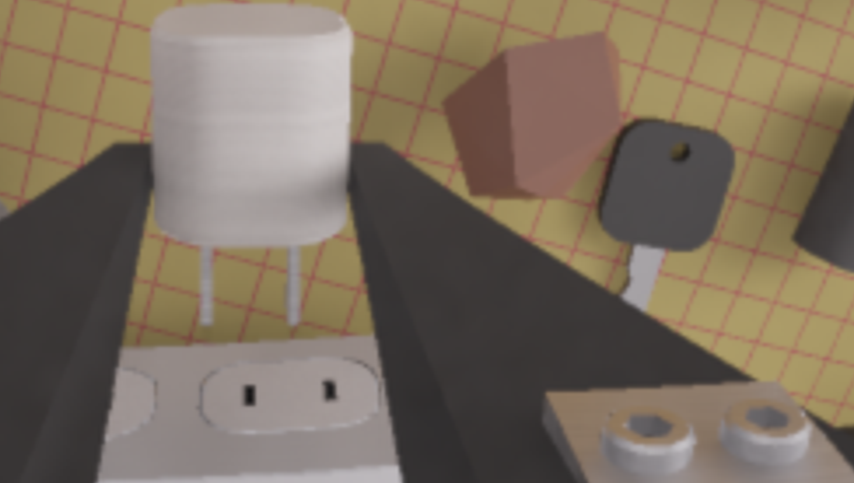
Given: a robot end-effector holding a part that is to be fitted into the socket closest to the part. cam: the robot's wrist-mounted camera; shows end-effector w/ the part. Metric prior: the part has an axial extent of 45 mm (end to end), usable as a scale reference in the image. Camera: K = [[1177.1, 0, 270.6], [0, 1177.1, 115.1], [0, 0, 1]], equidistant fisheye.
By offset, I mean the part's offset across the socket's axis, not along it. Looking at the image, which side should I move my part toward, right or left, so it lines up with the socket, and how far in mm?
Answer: Right, 5 mm

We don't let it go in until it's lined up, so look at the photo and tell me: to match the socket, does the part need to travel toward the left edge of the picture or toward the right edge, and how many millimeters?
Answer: Toward the right edge, 5 mm

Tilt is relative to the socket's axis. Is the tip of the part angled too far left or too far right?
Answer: Too far left

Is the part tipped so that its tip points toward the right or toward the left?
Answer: Its tip points toward the left.

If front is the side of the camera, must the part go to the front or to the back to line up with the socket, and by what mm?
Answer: To the back, 4 mm.
